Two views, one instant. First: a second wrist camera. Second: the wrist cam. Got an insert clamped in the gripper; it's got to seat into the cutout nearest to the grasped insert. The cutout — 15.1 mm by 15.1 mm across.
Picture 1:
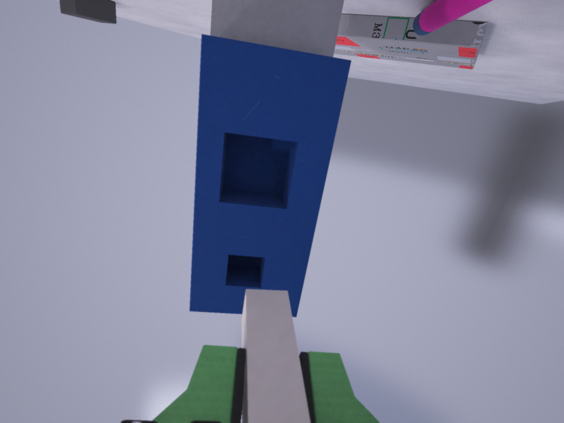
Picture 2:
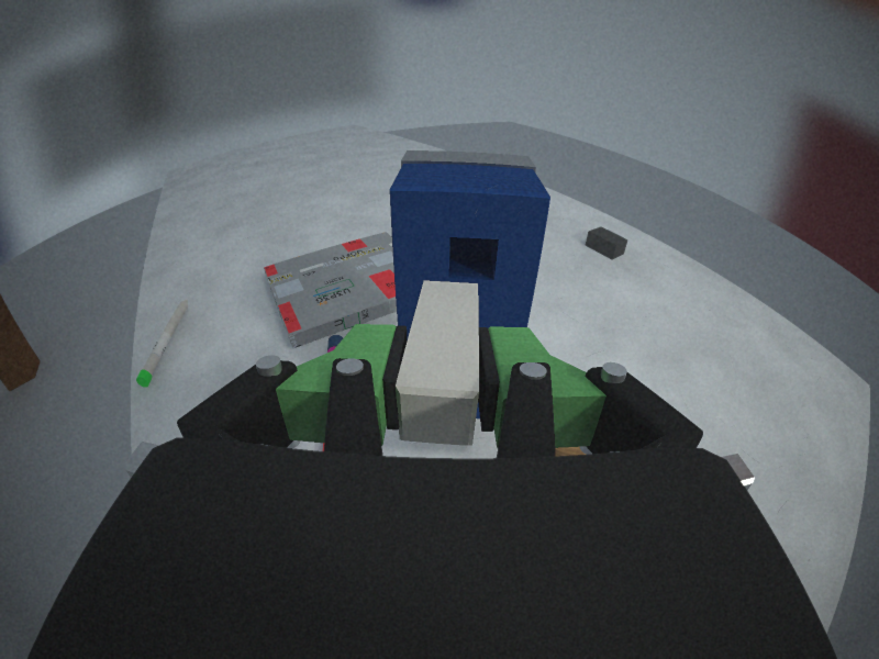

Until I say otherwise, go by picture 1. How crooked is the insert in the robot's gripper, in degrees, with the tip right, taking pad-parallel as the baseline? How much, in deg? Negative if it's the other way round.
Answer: -4

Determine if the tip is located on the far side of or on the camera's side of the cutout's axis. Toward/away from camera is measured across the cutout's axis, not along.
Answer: Camera's side

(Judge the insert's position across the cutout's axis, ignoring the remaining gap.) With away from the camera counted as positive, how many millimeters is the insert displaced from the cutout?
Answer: -1.4 mm

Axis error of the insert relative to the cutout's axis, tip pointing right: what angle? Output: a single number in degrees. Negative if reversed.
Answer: -1

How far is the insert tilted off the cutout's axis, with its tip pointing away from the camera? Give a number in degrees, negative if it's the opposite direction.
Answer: -7

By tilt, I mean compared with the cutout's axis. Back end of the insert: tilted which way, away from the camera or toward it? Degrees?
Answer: Away from the camera, 7°

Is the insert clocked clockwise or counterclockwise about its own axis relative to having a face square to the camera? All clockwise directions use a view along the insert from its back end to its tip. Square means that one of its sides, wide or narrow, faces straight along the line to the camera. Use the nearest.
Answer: Clockwise
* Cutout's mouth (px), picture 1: (245, 271)
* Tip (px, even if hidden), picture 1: (264, 302)
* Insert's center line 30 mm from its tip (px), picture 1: (270, 386)
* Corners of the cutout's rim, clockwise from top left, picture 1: (228, 254), (265, 257), (261, 287), (225, 285)
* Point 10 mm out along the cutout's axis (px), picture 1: (244, 286)
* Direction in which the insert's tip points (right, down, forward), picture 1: [-0.10, -0.52, 0.85]
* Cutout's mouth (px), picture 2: (472, 259)
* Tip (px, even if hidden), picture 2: (450, 304)
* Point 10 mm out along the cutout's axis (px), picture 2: (473, 275)
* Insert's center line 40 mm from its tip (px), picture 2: (437, 407)
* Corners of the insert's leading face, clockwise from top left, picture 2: (427, 282), (474, 285), (471, 324), (427, 321)
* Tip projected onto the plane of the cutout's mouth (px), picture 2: (451, 264)
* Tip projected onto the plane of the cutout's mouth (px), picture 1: (261, 268)

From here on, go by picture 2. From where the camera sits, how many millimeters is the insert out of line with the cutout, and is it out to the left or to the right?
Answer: 6.8 mm, to the left

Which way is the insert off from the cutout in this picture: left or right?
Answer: left
